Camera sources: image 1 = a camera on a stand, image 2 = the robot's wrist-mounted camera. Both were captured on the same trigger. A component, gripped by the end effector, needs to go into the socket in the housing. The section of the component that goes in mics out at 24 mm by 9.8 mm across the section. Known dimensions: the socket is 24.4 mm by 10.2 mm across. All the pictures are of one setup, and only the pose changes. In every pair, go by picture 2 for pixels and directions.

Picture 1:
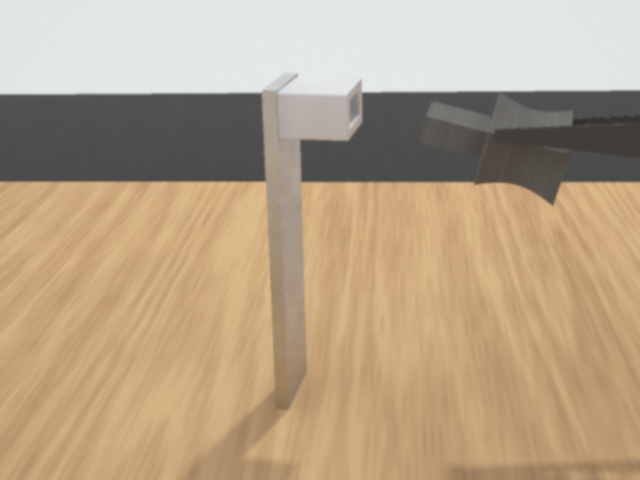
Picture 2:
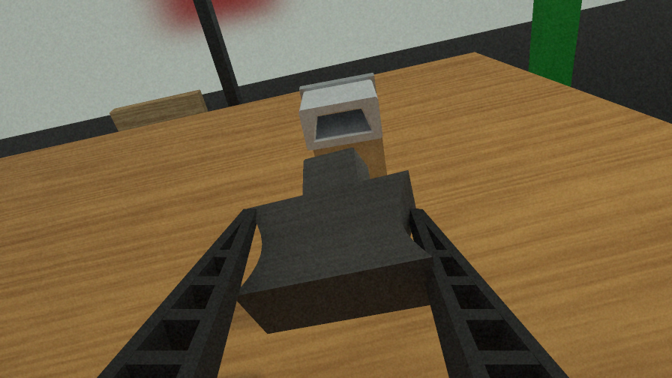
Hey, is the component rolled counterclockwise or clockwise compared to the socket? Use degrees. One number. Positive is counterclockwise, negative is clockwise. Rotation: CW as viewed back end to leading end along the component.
6

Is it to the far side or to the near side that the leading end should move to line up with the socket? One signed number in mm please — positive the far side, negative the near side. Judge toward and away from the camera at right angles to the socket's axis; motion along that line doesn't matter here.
-3.4

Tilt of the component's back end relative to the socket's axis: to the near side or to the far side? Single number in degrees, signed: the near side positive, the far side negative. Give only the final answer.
-13

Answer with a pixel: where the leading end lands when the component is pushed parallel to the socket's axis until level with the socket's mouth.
[332, 132]

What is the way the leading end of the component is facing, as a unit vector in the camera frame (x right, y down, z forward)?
[-0.04, -0.69, 0.72]

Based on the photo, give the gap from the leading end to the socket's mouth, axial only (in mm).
29.1 mm

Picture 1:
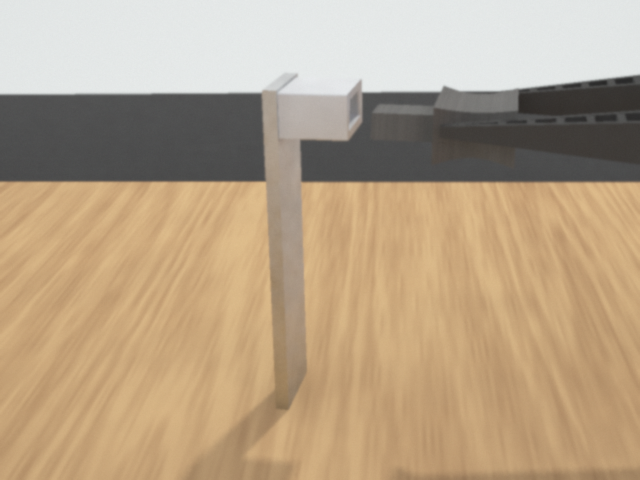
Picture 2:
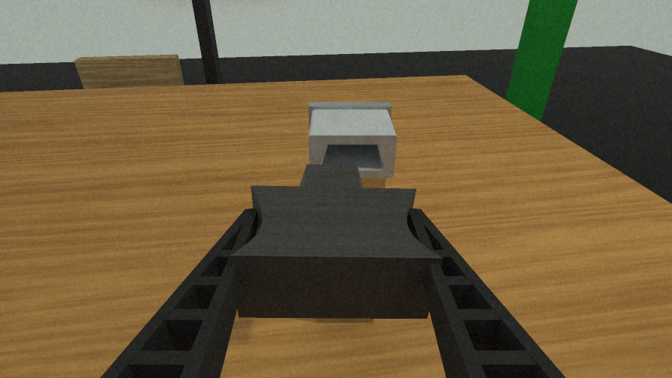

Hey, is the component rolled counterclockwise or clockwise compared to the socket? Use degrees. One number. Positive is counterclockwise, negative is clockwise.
-2

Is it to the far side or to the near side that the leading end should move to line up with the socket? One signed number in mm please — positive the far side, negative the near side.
-2.4

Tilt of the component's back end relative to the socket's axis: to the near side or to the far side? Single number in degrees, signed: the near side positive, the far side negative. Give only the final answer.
-1

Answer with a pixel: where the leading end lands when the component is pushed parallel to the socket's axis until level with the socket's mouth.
[331, 163]

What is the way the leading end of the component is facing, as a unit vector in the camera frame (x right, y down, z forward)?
[-0.02, -0.54, 0.84]

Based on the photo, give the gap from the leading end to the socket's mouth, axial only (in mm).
9.4 mm

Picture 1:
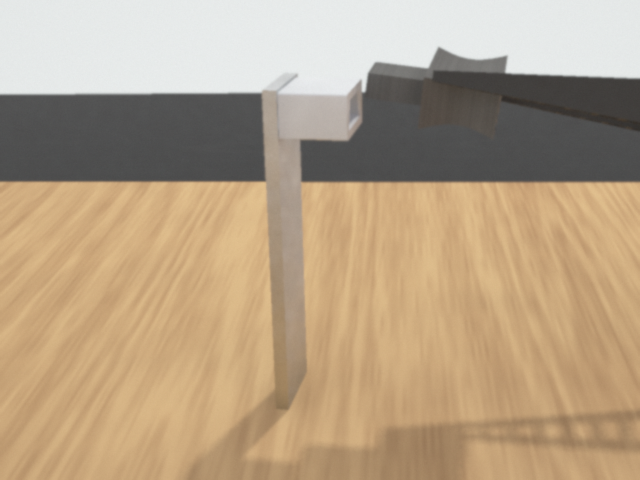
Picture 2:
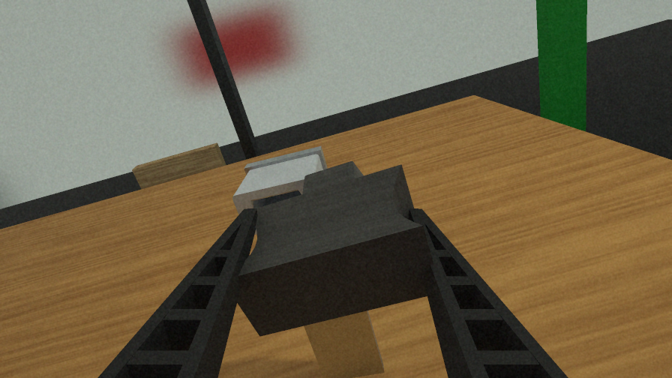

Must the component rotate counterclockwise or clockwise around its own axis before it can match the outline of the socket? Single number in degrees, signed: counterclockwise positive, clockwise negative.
-5

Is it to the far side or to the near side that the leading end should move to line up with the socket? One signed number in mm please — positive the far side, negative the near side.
17.8

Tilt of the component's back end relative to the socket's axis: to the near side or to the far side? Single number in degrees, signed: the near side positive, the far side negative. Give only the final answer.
-6

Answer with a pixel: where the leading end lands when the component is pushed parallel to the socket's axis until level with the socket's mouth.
[333, 176]

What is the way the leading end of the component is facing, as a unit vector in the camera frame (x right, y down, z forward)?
[0.00, -0.51, 0.86]

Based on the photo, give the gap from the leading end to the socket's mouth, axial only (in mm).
2.3 mm
